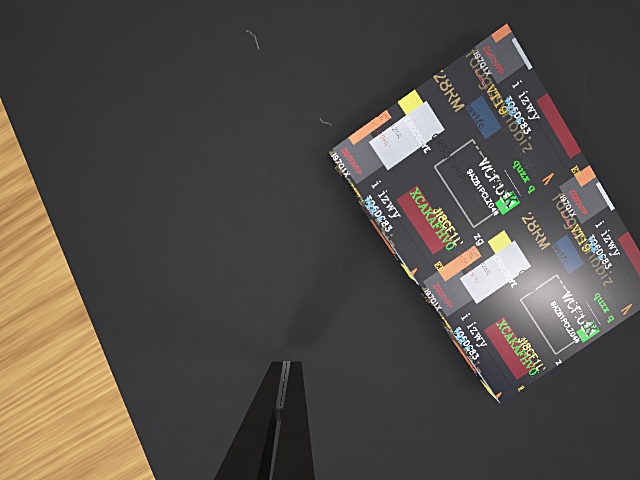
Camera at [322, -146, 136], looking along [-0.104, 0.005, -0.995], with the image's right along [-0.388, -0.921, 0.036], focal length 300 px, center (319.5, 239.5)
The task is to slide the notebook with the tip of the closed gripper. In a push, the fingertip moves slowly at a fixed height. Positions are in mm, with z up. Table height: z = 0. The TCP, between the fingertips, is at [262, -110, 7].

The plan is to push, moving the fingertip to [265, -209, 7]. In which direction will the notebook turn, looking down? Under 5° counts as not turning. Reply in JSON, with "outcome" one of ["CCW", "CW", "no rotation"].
{"outcome": "CCW"}

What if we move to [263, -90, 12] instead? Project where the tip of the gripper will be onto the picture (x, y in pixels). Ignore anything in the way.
[242, 387]

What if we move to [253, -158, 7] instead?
[392, 342]
